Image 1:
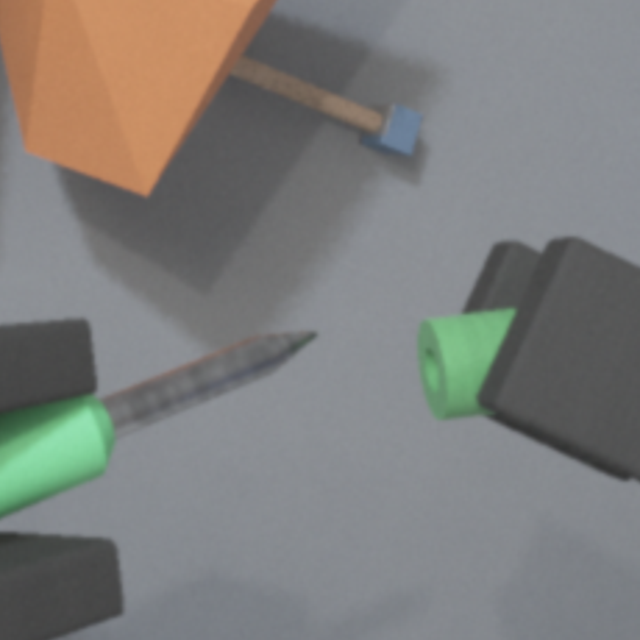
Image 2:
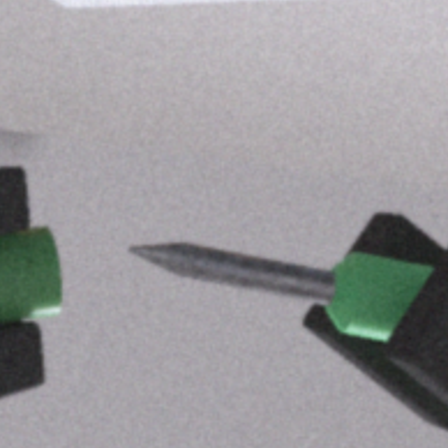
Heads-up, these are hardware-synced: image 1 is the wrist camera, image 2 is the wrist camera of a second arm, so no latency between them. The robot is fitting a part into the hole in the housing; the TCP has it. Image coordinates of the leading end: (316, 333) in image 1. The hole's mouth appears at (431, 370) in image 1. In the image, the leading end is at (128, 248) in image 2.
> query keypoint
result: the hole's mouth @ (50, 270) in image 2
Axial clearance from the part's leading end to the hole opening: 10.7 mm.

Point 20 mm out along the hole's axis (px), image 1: (230, 394)
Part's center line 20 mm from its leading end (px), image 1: (138, 406)
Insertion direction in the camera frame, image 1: [0.99, -0.12, 0.02]
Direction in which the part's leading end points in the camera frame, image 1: [0.90, -0.32, 0.30]
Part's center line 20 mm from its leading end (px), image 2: (297, 282)
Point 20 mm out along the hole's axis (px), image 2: (219, 249)
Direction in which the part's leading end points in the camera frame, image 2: [-0.98, -0.19, 0.04]
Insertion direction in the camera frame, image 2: [-0.98, 0.09, -0.20]
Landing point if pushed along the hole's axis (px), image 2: (39, 259)
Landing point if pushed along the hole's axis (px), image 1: (423, 320)
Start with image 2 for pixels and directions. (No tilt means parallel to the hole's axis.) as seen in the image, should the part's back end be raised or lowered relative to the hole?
it should be raised.
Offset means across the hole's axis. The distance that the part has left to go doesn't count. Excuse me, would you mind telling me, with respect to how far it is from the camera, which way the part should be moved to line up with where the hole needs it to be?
Nearer the camera
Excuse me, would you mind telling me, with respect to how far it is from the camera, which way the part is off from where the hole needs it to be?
Too far from the camera
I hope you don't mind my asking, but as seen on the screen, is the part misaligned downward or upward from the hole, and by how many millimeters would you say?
Upward, 1.3 mm
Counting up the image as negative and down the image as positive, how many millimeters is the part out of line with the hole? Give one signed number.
-1.3 mm
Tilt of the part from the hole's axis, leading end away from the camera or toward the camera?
Away
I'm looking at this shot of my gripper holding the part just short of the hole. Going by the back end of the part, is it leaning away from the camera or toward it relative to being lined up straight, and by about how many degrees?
Toward the camera, 11°
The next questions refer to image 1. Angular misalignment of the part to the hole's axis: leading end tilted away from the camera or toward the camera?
Away
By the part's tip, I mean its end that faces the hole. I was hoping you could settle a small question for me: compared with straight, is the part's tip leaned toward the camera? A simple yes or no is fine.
No
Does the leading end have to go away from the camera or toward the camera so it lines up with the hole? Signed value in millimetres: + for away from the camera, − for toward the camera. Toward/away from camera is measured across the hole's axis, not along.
-0.3
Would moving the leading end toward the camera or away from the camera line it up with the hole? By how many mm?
0.3 mm toward
